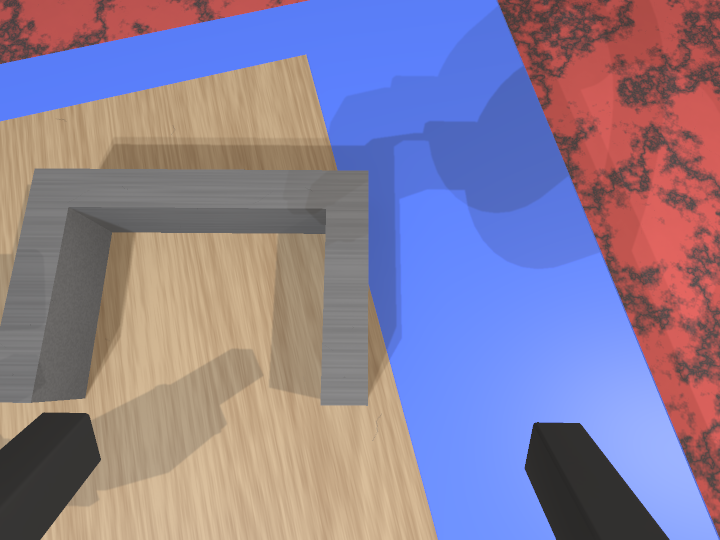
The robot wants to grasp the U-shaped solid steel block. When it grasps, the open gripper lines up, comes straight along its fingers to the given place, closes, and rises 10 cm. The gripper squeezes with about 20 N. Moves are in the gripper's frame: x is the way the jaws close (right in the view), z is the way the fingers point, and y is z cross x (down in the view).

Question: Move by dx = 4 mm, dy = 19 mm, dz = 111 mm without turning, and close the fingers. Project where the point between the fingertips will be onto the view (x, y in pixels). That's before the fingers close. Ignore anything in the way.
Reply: (348, 301)

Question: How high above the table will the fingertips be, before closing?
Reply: 12 mm

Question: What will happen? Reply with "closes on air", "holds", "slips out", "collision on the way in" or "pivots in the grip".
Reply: pivots in the grip

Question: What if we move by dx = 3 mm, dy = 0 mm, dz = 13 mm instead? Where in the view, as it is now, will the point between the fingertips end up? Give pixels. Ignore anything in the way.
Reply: (331, 400)

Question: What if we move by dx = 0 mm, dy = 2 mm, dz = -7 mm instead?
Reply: (307, 476)

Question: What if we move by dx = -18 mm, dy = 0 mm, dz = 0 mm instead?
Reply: (224, 440)

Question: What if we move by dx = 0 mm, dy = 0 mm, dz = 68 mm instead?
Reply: (334, 302)
